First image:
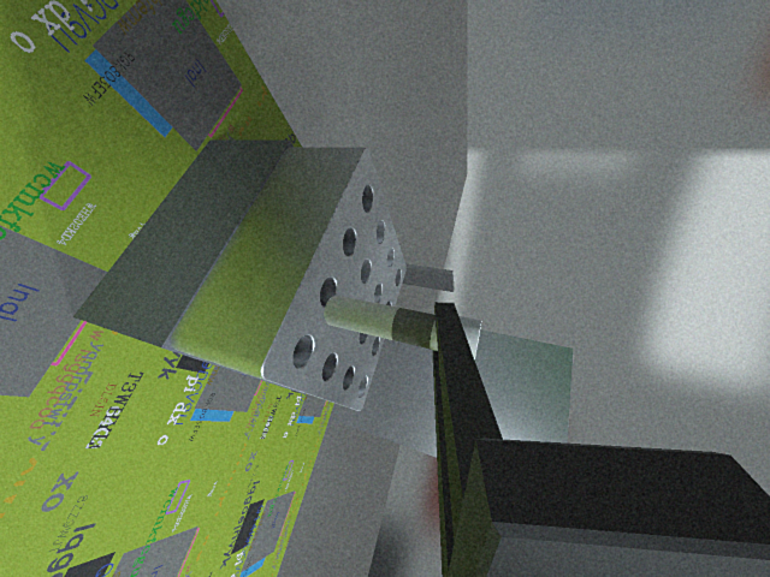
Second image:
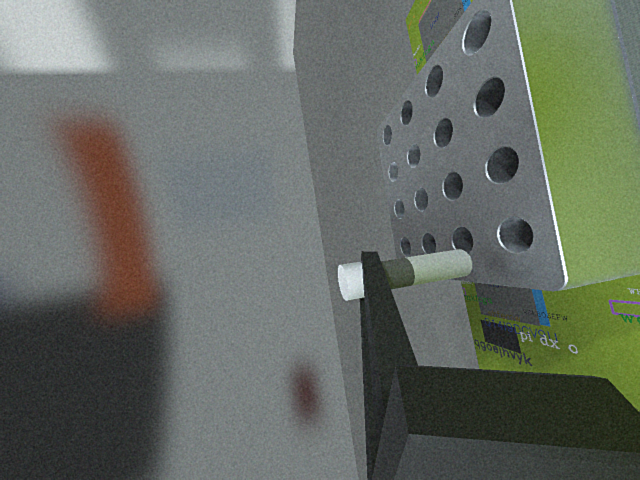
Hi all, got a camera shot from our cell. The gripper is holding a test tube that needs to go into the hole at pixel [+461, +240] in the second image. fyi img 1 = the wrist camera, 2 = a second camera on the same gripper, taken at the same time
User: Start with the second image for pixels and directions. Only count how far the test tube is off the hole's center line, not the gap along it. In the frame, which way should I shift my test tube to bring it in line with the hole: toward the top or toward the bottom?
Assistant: top

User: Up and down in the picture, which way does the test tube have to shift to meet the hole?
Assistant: Up

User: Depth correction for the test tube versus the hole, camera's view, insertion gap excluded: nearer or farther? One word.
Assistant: farther

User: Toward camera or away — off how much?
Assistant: 11.0 mm toward the camera.

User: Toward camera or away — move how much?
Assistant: 11.0 mm away from the camera.
